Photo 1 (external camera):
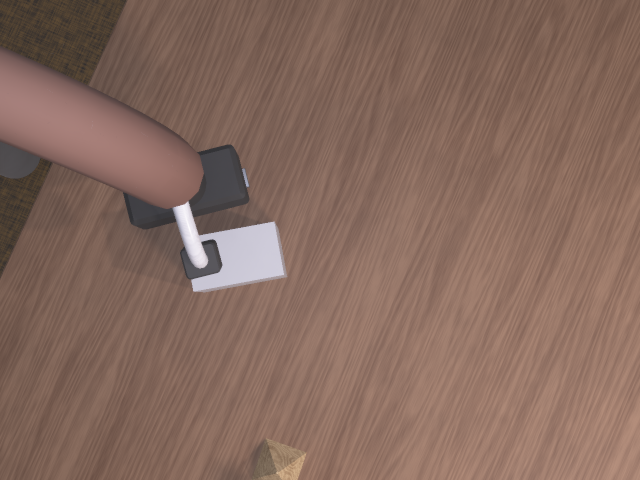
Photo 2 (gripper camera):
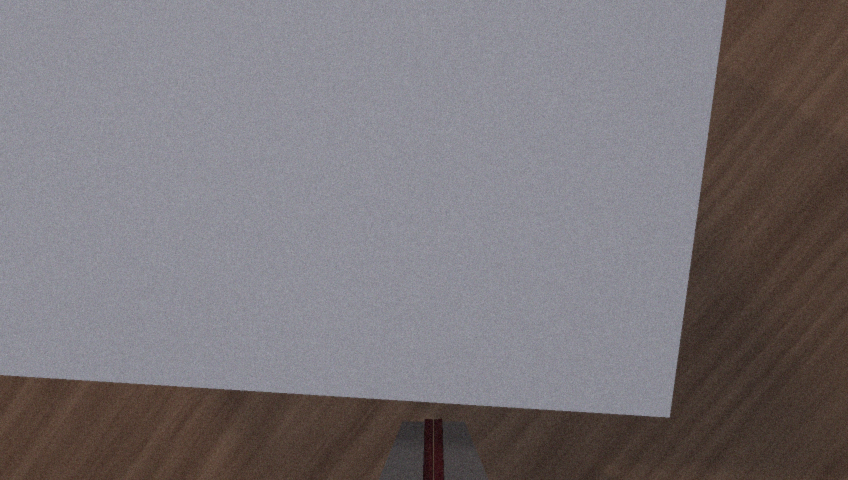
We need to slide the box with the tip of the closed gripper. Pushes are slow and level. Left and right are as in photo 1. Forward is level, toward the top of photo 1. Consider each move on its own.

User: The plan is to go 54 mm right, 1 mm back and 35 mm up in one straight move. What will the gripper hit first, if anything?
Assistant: Nothing

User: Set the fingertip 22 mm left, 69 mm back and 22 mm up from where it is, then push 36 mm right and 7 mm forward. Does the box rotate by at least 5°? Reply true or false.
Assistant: false

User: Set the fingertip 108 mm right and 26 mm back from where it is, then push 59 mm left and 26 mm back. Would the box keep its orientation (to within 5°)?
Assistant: Yes
